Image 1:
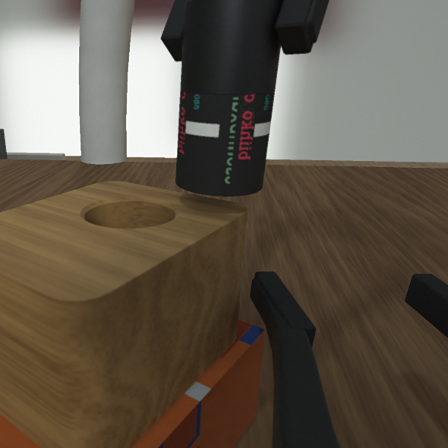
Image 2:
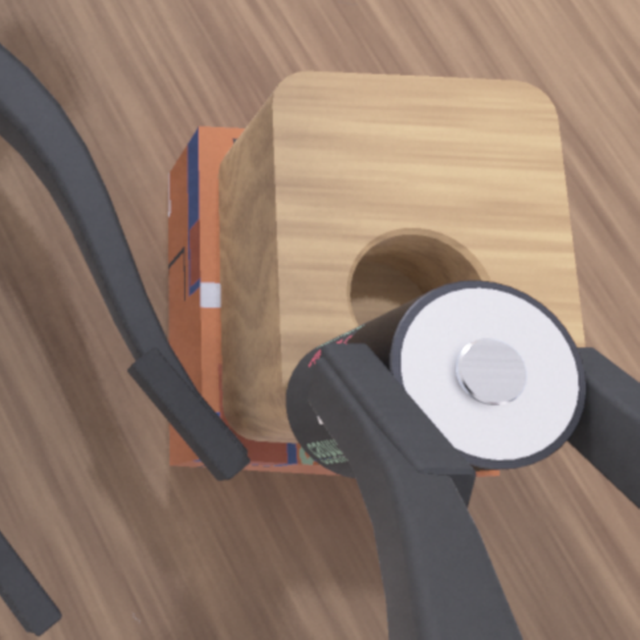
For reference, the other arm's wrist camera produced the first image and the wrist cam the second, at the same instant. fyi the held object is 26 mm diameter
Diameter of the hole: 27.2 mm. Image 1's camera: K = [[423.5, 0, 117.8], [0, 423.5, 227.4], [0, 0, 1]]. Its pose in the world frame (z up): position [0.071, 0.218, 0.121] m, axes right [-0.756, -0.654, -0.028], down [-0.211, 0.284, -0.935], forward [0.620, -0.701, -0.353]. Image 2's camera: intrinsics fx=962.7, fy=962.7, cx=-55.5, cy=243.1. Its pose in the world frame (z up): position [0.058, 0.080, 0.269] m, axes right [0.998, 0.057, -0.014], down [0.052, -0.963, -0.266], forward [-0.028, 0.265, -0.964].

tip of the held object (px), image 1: (217, 184)
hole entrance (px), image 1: (129, 211)
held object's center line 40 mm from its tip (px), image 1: (230, 42)
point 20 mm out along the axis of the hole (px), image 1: (128, 143)
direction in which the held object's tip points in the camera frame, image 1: [0.00, 0.93, 0.37]
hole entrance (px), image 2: (421, 298)
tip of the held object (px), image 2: (355, 407)
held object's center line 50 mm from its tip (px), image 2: (488, 372)
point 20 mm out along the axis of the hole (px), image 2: (473, 275)
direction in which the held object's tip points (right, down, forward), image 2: [0.05, 0.26, 0.96]
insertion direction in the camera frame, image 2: [0.01, 0.27, 0.96]
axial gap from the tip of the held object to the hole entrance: 5.6 mm
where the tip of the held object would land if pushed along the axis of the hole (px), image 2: (344, 410)
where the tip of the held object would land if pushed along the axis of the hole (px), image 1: (216, 202)
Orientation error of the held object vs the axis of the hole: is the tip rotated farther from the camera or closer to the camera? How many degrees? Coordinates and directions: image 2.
farther, 2°
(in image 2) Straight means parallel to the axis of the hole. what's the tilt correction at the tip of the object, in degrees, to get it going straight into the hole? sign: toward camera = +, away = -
+2°
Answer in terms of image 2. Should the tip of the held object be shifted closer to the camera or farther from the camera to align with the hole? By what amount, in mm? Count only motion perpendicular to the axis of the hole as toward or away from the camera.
farther, 23.9 mm
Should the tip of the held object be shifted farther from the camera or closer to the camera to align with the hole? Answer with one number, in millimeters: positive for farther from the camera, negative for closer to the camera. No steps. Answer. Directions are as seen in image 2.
23.9
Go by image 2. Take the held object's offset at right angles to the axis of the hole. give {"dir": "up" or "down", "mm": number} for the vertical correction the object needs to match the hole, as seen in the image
{"dir": "up", "mm": 14.8}
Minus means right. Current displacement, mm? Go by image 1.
-26.3 mm
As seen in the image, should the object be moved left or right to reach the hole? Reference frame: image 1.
Left
